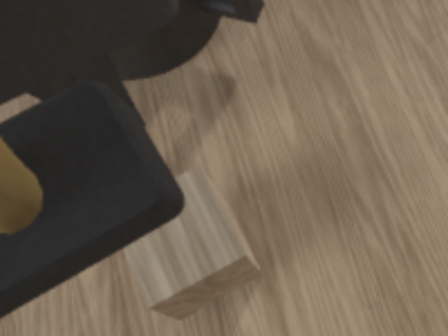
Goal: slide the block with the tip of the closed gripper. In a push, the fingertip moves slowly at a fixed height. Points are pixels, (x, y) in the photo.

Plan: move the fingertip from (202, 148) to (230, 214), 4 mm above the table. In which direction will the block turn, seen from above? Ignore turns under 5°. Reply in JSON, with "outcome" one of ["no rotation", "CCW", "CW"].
{"outcome": "CW"}
